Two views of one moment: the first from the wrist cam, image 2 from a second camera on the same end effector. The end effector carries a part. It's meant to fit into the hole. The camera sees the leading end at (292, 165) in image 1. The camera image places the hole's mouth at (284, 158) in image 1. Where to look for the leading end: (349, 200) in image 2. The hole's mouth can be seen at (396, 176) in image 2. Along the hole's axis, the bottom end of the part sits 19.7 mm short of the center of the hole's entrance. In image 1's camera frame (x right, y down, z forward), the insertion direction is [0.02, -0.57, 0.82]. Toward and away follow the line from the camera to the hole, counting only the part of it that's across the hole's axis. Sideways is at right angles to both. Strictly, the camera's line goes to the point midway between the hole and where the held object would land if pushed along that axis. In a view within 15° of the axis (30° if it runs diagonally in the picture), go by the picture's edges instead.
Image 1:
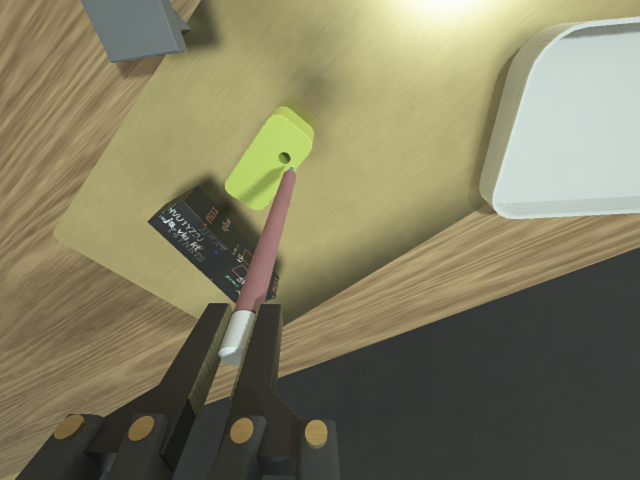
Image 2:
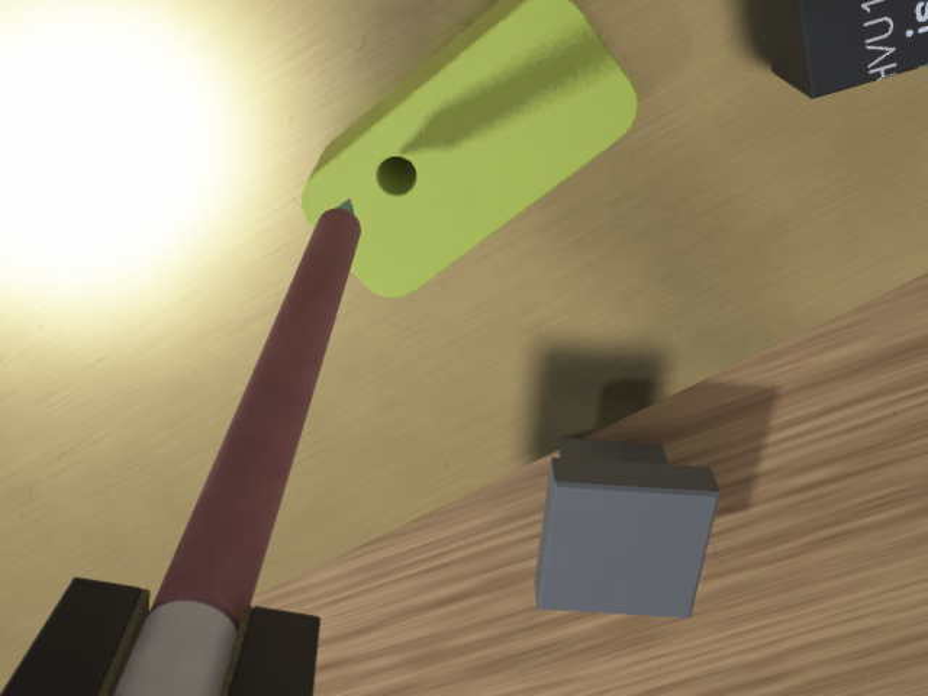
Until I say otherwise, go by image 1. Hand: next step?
Shift the part 7.8 mm left and 5.1 mm away from the camera. Then slide it straight in.
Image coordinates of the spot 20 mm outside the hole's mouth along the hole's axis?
(280, 168)
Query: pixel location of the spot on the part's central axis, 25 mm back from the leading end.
(288, 180)
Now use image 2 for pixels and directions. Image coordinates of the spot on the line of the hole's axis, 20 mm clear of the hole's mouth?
(390, 202)
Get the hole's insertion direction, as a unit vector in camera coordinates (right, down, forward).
[0.01, -0.46, 0.89]
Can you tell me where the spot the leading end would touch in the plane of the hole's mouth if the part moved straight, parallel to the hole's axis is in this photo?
(358, 175)
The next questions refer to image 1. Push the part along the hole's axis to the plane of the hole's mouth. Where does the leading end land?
(295, 156)
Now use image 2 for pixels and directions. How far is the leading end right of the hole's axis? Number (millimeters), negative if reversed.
-8.9
